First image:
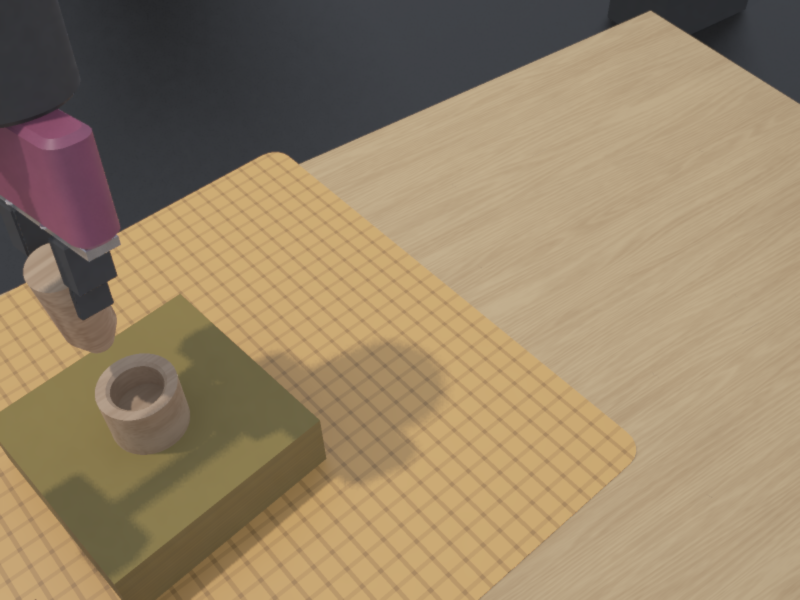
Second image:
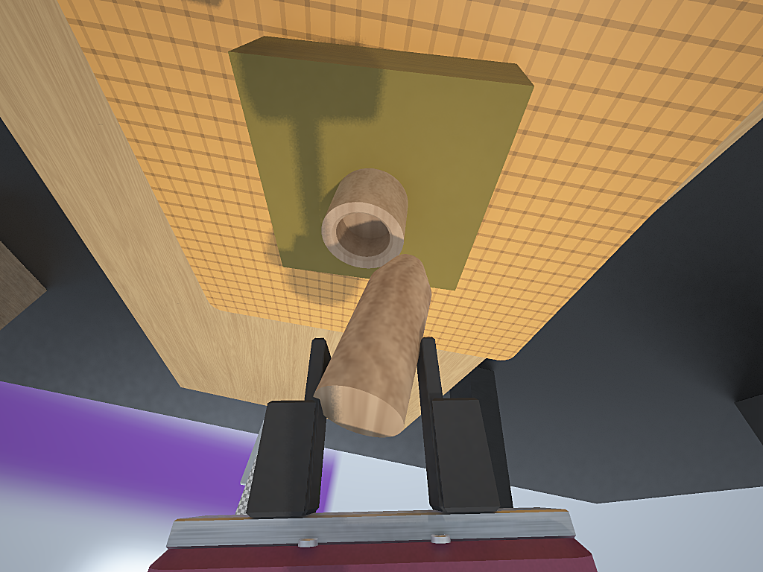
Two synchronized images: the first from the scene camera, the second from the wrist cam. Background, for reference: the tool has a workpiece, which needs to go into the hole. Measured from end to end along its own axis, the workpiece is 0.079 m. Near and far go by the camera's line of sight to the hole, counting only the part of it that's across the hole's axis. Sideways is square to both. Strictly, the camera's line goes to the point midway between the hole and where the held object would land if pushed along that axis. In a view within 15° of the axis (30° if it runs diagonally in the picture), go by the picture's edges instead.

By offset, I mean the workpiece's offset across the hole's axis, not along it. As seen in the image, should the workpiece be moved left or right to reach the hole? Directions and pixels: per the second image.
Left
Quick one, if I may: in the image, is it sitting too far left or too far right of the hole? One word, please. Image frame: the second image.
right
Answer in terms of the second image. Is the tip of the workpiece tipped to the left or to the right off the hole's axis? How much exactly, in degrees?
right, 9 degrees
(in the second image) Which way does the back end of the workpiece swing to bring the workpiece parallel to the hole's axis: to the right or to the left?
right
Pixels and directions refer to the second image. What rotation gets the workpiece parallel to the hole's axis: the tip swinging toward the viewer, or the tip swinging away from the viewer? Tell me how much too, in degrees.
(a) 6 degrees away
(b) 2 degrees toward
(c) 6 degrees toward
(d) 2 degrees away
c
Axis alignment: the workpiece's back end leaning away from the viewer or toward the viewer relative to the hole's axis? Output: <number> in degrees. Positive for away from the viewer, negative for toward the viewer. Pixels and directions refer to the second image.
-6
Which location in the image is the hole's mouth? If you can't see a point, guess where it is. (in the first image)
(136, 385)
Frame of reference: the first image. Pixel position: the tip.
(98, 339)
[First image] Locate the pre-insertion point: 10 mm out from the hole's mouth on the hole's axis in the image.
(132, 375)
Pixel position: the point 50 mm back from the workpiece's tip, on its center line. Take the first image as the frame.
(72, 296)
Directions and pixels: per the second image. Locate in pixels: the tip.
(407, 268)
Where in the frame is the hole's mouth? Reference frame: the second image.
(362, 238)
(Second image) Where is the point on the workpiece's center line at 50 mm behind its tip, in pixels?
(381, 342)
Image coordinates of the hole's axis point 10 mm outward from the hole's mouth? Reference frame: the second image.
(359, 249)
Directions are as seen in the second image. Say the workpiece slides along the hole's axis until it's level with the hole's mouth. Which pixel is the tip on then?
(409, 242)
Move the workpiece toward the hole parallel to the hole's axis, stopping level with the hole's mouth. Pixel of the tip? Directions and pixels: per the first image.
(108, 361)
